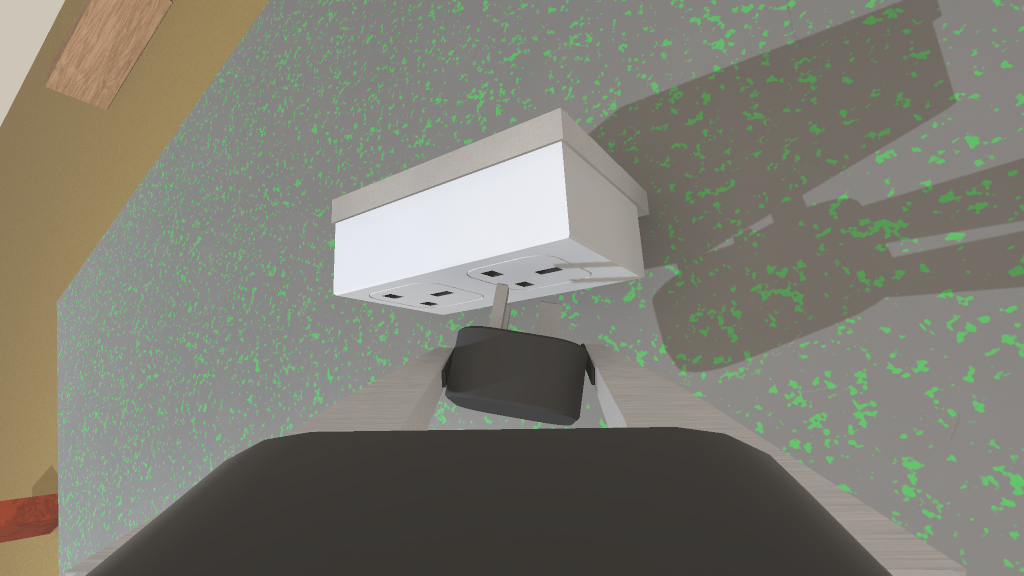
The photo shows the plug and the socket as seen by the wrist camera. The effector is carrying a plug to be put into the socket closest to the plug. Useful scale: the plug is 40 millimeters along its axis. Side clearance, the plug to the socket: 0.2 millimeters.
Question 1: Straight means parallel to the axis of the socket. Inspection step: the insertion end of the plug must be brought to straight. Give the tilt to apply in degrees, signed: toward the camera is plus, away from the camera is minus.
6°
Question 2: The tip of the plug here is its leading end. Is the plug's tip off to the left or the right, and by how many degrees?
The right, 13°
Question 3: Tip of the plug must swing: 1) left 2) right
1
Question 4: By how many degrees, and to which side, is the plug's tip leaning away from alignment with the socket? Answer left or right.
13 degrees, right
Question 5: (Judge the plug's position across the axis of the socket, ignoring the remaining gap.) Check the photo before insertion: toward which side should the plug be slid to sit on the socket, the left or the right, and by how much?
The right, 0.6 mm
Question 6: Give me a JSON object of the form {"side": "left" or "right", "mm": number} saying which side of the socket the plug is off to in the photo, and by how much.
{"side": "left", "mm": 0.6}
